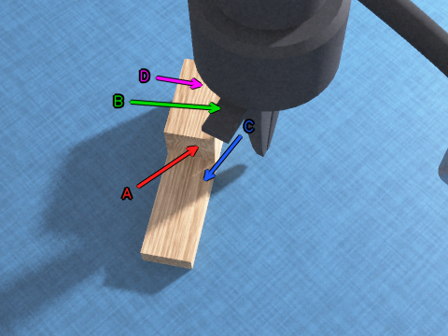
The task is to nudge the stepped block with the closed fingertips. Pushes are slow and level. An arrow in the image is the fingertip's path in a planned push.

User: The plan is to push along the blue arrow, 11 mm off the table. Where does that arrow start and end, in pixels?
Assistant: From [240, 136] to [205, 179]

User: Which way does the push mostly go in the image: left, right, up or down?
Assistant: down

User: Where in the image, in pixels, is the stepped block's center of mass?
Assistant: [194, 140]

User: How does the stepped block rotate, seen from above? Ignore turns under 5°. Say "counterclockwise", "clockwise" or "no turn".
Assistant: clockwise
